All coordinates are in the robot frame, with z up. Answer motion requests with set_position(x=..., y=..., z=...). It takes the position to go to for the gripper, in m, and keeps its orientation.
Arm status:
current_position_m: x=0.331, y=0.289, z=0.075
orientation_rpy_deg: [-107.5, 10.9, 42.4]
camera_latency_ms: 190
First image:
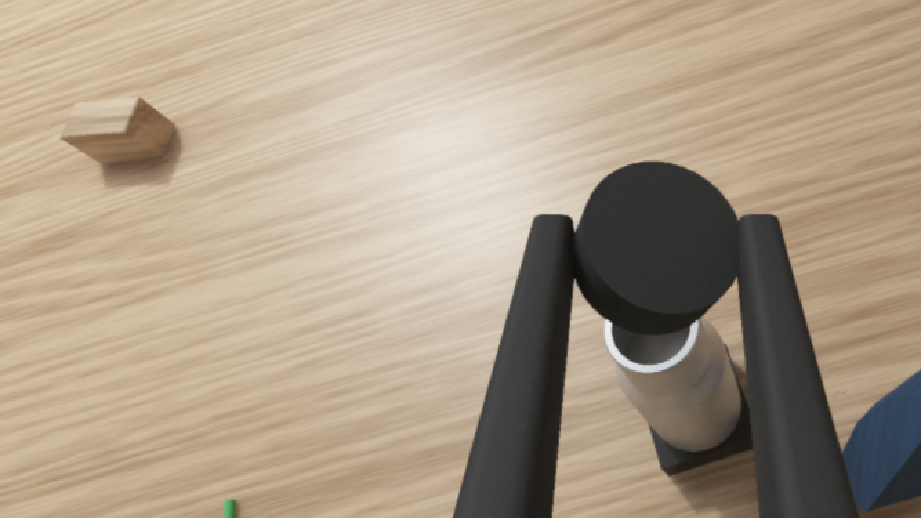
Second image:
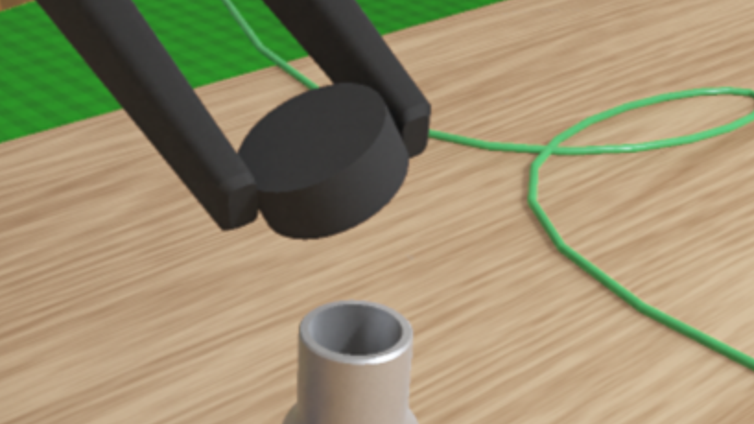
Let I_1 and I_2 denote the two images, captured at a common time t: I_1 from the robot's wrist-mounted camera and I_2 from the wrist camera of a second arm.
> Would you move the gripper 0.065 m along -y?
set_position(x=0.331, y=0.224, z=0.075)
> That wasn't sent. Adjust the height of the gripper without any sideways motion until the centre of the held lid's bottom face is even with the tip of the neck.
set_position(x=0.331, y=0.289, z=0.043)
